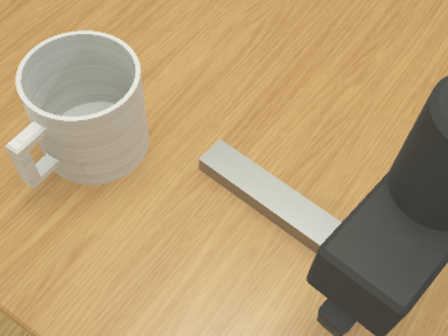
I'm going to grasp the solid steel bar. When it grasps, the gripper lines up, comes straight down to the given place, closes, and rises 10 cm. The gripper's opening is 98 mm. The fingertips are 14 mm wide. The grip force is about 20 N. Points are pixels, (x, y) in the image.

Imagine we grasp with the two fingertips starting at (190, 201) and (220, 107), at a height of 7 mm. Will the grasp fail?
Yes.
